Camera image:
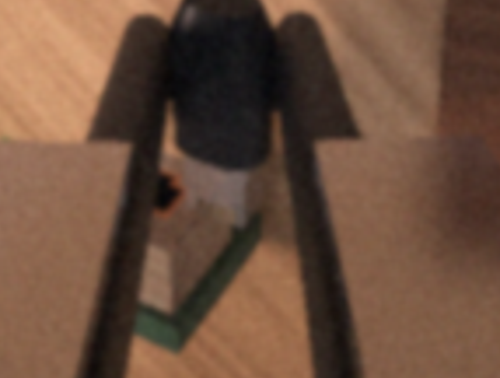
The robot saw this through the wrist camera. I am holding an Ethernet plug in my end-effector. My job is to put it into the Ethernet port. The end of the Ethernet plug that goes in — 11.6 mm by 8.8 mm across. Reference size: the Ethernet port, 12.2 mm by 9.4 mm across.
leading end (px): (222, 207)
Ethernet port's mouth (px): (147, 191)
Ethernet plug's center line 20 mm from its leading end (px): (223, 122)
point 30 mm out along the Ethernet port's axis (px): (138, 62)

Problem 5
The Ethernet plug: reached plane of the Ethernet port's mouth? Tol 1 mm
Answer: no
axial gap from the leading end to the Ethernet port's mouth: 3 mm
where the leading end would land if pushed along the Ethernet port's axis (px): (222, 218)

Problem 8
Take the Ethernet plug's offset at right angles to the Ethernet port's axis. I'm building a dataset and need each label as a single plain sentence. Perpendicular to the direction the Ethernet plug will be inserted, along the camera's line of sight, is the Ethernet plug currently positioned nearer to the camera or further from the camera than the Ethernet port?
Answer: It is positioned nearer to the camera.

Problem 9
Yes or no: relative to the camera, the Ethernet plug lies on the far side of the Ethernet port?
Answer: No

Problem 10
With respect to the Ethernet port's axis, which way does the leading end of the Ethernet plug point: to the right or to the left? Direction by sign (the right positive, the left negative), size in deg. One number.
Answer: 0.0

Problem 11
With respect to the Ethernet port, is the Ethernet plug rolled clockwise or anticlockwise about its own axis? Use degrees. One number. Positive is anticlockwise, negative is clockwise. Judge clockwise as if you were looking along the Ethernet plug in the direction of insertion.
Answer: 2.1

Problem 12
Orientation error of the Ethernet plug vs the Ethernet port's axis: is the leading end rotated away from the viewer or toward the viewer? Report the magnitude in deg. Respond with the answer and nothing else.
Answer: away, 0.7 degrees

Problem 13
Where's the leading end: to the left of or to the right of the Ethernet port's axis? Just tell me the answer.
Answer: right

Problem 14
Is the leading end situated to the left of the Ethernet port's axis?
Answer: no
